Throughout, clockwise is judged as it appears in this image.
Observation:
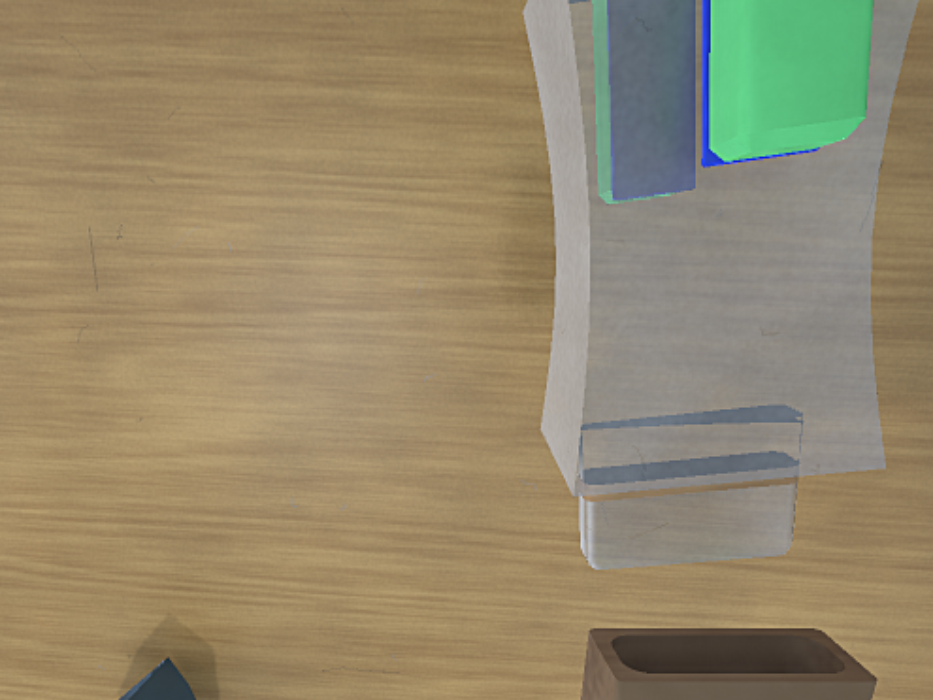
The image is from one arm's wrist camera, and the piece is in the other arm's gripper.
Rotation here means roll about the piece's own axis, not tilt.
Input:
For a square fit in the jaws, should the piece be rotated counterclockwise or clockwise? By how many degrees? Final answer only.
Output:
Counterclockwise, 3.6°
